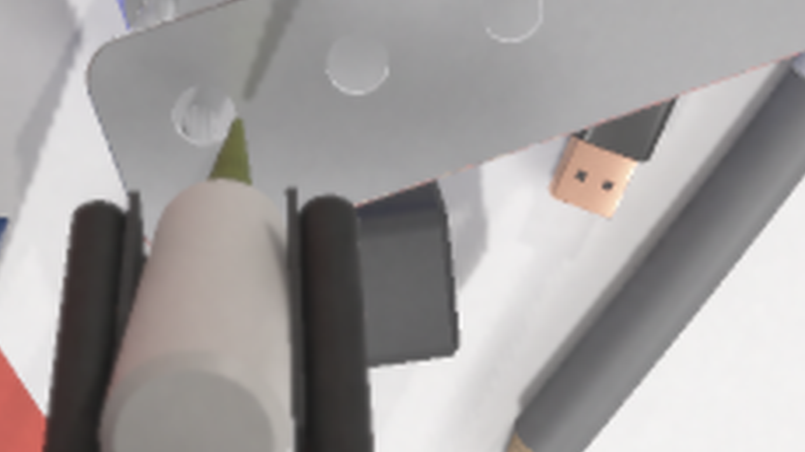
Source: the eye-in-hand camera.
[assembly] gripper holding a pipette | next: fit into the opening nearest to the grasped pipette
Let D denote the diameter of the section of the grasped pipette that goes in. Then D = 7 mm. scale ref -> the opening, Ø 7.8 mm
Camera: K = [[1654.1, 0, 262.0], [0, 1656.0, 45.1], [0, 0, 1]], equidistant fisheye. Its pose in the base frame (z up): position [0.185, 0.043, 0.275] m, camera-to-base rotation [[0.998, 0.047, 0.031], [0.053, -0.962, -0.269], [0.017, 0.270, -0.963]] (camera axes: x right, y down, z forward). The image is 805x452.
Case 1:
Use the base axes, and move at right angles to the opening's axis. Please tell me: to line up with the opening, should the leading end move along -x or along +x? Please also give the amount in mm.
4.3 mm -x
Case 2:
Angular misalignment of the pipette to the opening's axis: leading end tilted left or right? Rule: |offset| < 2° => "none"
none
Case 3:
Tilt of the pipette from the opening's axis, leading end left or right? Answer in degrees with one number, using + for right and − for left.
0
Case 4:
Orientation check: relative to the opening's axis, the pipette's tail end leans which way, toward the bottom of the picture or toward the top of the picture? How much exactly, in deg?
2° up
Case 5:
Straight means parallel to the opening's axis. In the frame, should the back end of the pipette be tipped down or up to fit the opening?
down
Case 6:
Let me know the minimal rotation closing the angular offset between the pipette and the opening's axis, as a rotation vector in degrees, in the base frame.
[2, 0, 0]
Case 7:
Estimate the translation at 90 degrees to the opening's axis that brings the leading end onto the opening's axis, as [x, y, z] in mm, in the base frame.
[-4.3, -0.1, -0.1]
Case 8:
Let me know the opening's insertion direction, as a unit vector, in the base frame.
[0.03, -0.07, -1.00]
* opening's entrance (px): [204, 115]
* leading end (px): [237, 123]
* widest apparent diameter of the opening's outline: 62 px
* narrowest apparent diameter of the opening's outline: 60 px
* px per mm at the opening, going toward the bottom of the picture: 7.8
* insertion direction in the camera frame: [0.01, -0.20, 0.98]
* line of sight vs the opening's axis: 14°
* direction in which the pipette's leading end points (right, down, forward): [0.01, -0.16, 0.99]
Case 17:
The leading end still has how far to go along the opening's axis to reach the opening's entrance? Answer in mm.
Unclear from nearly end-on: probably 0 to 22 mm. A look from the side would help.
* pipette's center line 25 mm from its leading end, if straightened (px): [232, 179]
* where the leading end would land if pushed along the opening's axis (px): [238, 116]
